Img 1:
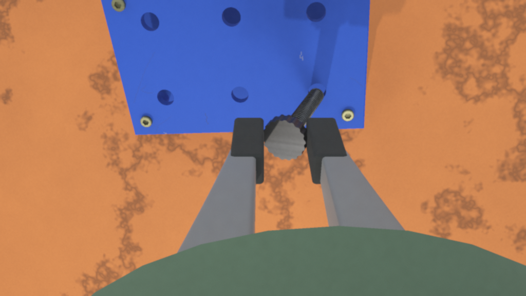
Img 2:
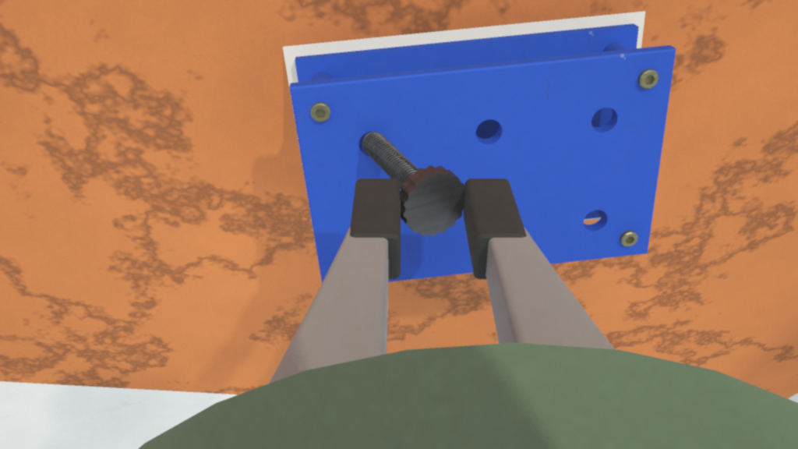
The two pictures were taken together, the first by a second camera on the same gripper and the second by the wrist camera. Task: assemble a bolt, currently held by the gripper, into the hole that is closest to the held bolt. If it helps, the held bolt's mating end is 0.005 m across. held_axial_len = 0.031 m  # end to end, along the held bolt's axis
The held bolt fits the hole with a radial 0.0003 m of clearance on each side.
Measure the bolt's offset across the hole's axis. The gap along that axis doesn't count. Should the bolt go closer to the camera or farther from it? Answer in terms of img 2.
Farther
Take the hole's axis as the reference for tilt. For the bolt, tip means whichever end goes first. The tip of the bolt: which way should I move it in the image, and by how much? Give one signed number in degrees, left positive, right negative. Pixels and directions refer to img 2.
-17.7°
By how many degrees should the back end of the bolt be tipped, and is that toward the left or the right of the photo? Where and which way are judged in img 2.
17.7°, toward the left.
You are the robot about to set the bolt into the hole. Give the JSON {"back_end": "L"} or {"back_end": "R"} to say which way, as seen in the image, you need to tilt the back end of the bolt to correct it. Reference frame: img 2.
{"back_end": "L"}
